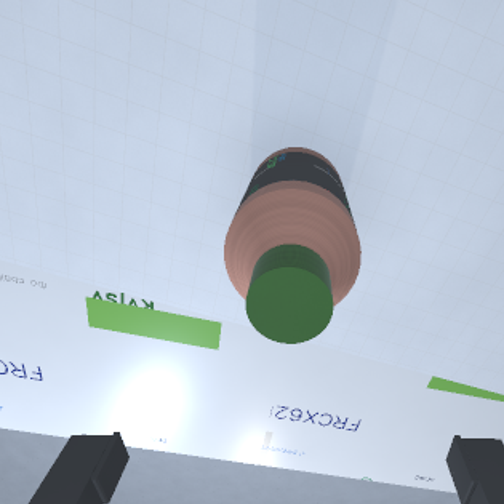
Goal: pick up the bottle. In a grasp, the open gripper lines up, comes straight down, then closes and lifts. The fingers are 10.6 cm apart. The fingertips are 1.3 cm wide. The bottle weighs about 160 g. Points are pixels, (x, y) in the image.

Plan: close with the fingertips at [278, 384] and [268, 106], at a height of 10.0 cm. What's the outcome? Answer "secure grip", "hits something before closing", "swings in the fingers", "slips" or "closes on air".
secure grip
